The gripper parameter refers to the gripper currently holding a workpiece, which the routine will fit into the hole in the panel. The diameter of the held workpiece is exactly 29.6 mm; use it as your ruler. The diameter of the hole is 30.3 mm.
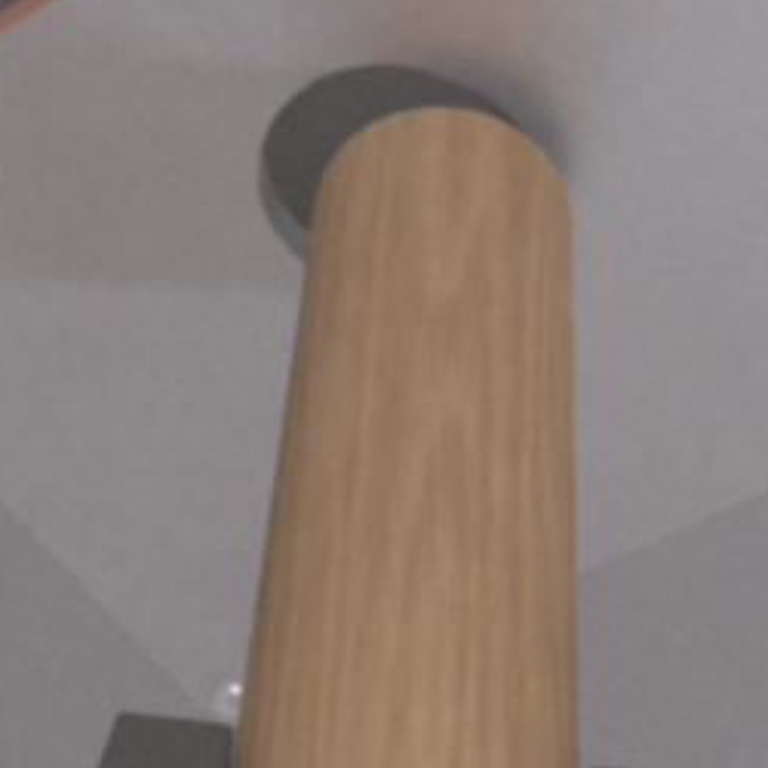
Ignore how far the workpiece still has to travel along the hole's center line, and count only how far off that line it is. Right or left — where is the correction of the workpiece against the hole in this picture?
Left

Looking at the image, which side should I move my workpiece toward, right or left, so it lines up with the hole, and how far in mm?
Left, 7 mm
